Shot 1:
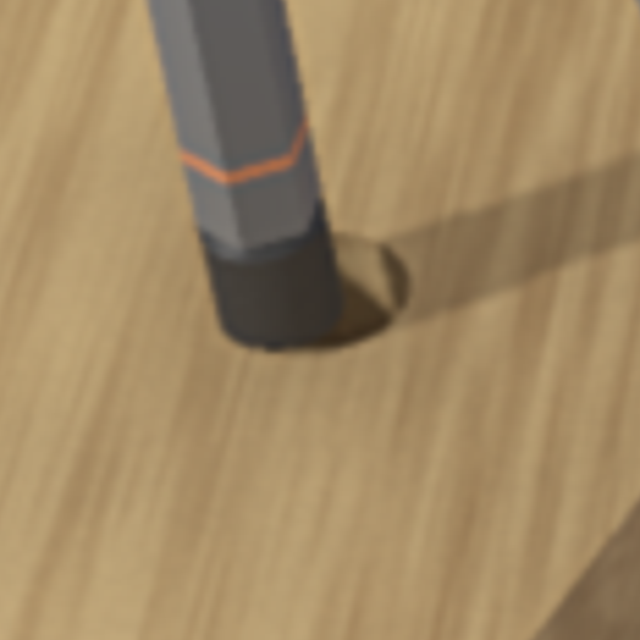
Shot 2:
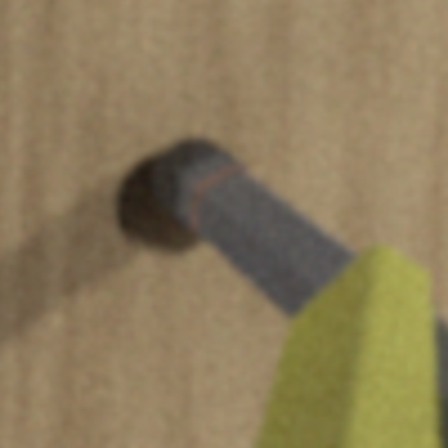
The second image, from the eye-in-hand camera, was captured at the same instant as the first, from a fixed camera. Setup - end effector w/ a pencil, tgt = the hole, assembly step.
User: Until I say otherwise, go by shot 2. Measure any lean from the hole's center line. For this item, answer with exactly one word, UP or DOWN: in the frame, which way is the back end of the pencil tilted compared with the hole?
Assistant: DOWN
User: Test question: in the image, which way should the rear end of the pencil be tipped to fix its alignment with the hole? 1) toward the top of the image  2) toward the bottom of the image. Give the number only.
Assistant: 1
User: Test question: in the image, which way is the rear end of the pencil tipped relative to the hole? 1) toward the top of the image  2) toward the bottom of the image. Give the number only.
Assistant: 2
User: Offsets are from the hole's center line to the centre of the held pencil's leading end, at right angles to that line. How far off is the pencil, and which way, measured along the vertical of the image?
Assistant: 3 mm toward the top
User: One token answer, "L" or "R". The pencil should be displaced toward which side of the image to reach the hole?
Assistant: L
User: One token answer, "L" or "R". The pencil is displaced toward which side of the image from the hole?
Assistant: R
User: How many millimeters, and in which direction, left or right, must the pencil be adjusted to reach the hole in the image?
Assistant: 3 mm, left
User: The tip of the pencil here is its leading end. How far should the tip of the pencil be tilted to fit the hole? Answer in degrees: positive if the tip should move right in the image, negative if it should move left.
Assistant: +3°
